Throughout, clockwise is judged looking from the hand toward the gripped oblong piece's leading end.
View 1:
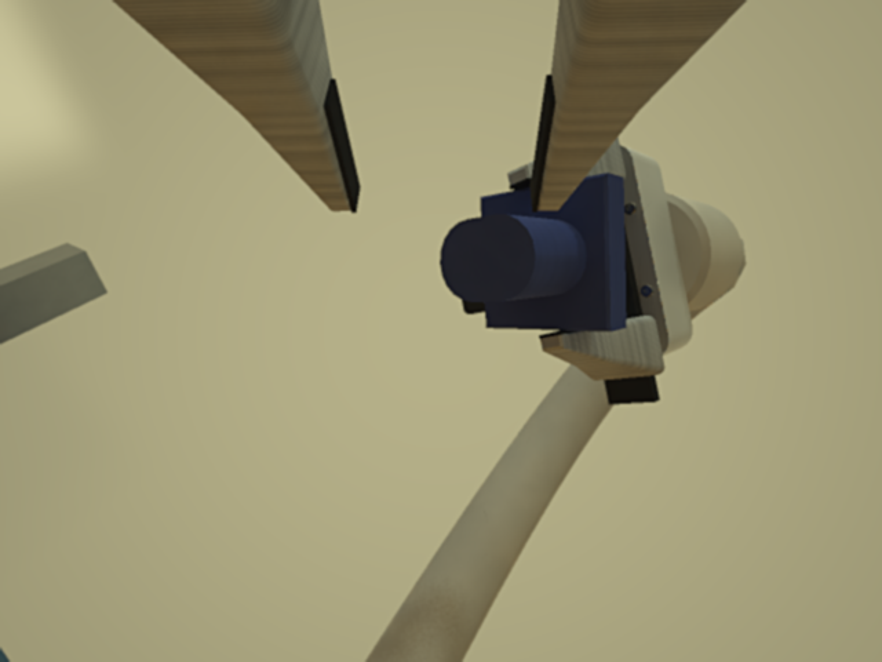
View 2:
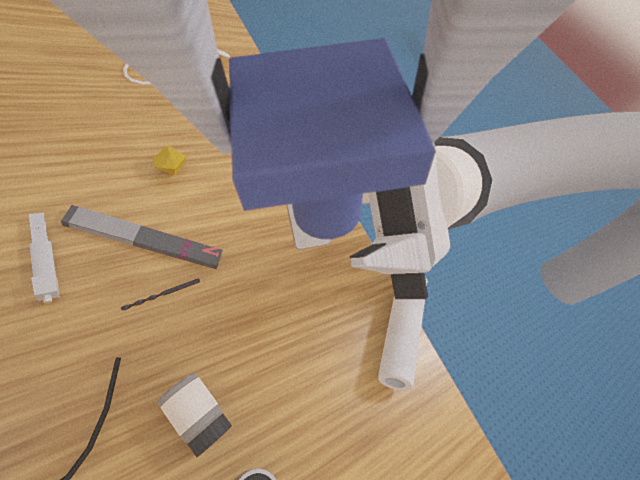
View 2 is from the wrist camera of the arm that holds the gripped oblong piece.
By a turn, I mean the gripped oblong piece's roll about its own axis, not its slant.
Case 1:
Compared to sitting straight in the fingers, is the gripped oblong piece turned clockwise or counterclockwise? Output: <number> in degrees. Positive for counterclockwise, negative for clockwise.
10
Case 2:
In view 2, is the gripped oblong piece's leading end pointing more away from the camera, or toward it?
Away
